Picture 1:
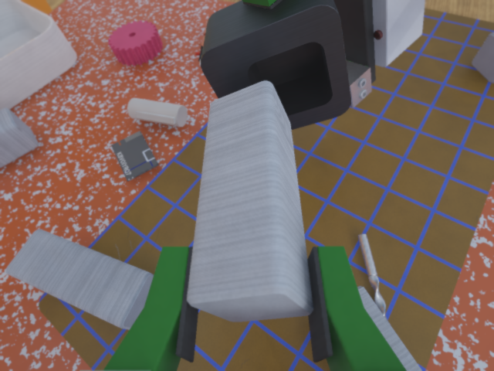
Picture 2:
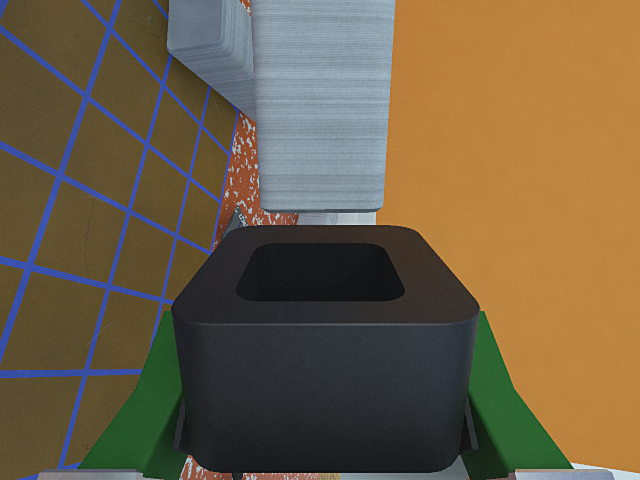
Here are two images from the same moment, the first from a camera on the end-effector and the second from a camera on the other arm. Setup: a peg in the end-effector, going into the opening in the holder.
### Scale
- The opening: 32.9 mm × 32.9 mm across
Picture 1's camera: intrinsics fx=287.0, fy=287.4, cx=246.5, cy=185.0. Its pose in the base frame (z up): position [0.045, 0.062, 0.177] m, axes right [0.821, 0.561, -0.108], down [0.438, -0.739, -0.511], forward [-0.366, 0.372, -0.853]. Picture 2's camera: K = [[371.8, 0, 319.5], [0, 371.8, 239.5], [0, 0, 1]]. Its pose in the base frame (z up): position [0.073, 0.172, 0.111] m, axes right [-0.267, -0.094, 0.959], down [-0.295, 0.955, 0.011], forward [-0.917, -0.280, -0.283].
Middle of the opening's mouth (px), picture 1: [291, 85]
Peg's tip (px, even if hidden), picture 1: [251, 114]
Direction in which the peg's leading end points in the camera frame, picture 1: [0.00, -0.81, 0.58]
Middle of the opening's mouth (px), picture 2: [320, 266]
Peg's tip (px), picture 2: [319, 200]
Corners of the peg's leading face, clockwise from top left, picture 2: [272, 191], [361, 190], [379, 212], [264, 213]
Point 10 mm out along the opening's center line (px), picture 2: [320, 223]
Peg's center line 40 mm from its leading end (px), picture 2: [320, 29]
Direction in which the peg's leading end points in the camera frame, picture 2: [-0.01, 0.95, 0.32]
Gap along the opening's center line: 10.7 mm
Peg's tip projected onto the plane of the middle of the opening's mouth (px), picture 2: [319, 239]
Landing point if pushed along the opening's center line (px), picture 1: [251, 99]

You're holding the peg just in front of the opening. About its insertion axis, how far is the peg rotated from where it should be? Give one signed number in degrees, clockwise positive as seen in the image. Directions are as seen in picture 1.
-3°

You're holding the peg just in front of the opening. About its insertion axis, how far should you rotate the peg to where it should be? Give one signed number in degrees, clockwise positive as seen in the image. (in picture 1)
+3°

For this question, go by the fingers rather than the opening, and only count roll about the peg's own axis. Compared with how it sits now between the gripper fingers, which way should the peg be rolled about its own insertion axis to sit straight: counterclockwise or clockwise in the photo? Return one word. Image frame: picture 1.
clockwise

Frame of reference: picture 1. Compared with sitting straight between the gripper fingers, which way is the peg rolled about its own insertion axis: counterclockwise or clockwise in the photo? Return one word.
counterclockwise

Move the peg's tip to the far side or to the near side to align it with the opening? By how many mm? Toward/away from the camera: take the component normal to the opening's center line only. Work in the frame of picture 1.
Near side, 5.0 mm

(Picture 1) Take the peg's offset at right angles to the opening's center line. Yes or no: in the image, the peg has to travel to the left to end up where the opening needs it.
No

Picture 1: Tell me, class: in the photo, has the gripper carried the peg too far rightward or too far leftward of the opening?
It has carried it too far leftward.

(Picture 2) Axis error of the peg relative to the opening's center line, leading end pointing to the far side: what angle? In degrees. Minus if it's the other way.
0
